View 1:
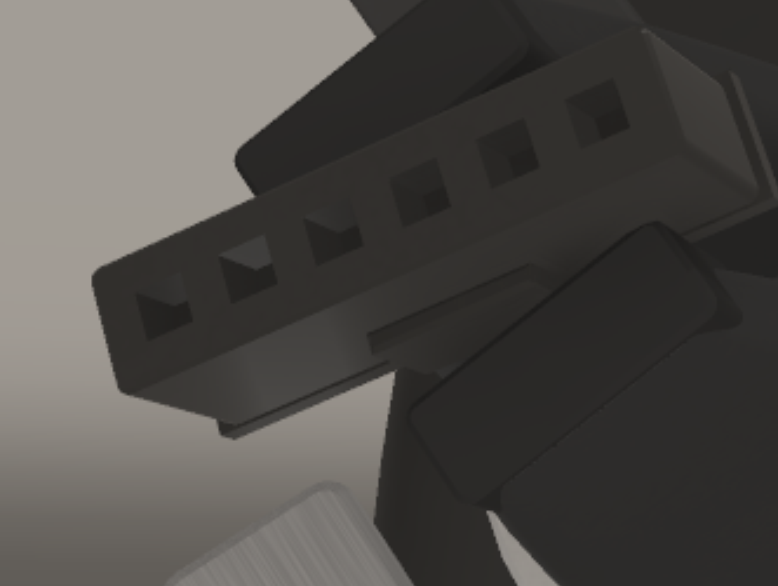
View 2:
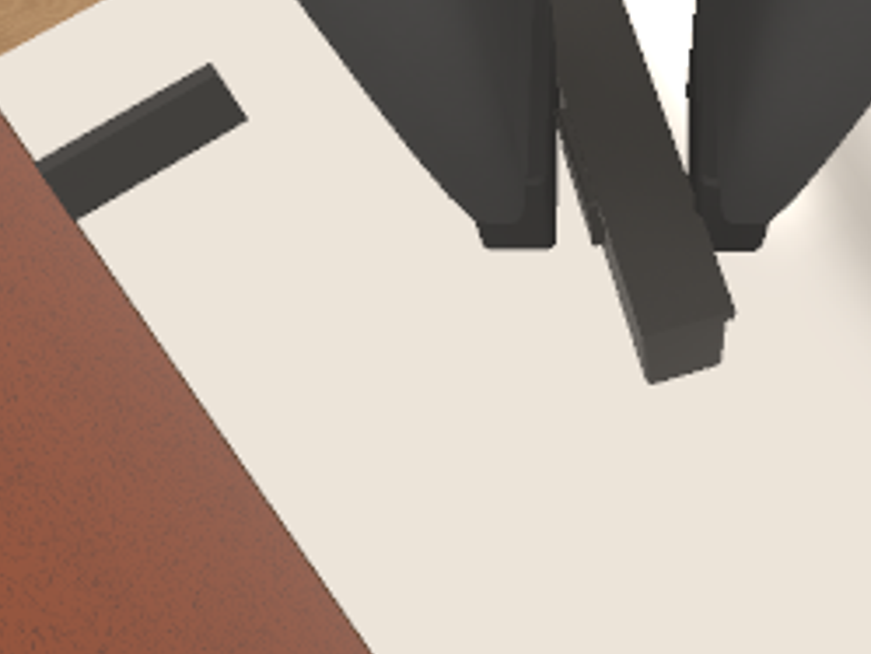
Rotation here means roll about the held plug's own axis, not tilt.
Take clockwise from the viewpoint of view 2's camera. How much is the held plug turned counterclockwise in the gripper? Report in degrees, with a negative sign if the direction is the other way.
16
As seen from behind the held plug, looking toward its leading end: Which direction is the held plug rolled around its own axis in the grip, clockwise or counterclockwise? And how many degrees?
counterclockwise, 16°
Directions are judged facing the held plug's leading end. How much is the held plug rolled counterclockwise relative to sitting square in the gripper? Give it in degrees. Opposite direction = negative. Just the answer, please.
-16
